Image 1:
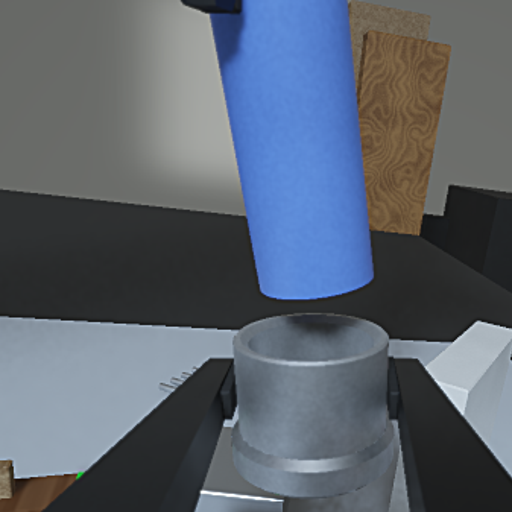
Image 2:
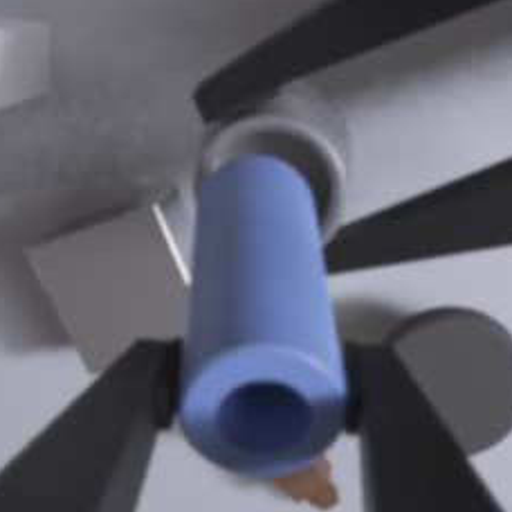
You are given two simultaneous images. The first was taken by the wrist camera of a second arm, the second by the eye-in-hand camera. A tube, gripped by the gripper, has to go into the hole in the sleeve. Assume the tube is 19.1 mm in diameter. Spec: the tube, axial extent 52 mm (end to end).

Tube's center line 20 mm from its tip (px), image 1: [299, 154]

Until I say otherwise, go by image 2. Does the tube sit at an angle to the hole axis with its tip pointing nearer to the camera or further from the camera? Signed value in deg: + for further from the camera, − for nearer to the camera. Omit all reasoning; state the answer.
-4

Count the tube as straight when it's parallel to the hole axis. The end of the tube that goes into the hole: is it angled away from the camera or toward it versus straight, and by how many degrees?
Toward the camera, 4°
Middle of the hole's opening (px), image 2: [270, 194]
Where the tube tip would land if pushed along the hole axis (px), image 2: [258, 192]
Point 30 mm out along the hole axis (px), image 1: [307, 145]
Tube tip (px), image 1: [317, 280]
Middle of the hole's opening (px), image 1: [311, 334]
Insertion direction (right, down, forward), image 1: [-0.01, 0.93, 0.37]
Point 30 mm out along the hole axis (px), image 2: [257, 268]

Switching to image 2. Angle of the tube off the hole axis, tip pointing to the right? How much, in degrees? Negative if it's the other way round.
-6
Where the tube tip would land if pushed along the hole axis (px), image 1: [318, 331]
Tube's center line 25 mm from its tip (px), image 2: [258, 292]
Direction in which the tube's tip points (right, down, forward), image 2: [-0.09, -0.60, 0.80]
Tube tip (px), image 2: [254, 211]

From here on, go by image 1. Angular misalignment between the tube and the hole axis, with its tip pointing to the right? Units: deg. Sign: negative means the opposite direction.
7
